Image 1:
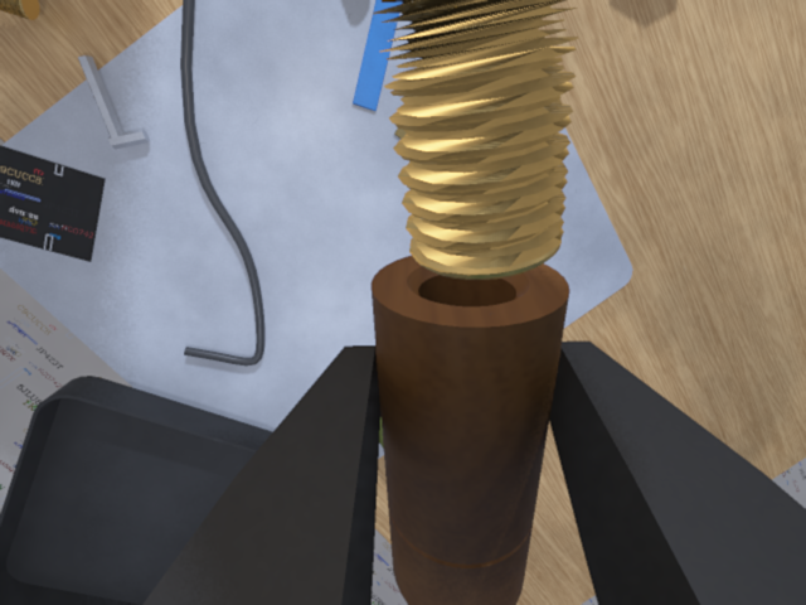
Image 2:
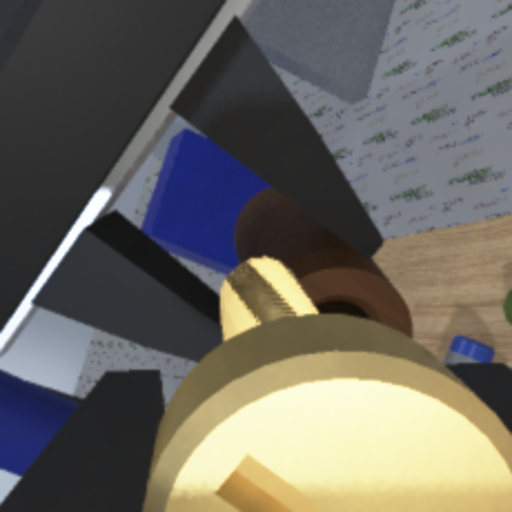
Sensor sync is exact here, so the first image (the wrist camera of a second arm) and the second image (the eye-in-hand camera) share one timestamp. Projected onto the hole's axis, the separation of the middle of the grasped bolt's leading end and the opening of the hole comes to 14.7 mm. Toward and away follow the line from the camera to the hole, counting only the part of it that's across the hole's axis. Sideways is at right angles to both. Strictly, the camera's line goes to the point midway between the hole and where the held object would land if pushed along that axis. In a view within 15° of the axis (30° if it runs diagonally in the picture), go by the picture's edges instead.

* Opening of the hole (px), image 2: x=336, y=339
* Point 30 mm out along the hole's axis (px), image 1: x=473, y=88
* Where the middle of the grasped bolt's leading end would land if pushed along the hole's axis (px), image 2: x=253, y=271
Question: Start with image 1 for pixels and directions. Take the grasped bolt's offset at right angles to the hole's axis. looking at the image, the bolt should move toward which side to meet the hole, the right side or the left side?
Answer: the left side
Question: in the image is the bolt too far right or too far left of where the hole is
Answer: too far right
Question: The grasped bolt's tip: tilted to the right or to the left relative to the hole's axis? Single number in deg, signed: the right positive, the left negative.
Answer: 5
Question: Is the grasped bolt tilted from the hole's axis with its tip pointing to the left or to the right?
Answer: Right
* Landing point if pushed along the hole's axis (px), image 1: x=477, y=360
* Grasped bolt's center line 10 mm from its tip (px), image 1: x=479, y=146
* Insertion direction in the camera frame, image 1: [0.04, 0.90, 0.44]
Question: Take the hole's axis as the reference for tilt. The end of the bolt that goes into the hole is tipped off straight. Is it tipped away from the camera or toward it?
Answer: away
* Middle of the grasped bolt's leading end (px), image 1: x=483, y=244
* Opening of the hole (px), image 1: x=466, y=279
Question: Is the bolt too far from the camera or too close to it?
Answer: Too close to the camera, by 25.1 mm.
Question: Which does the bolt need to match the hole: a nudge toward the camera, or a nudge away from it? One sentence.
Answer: It needs a nudge away from the camera.
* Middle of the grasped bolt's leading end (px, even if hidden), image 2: x=260, y=296
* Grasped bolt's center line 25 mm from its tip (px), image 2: x=271, y=330
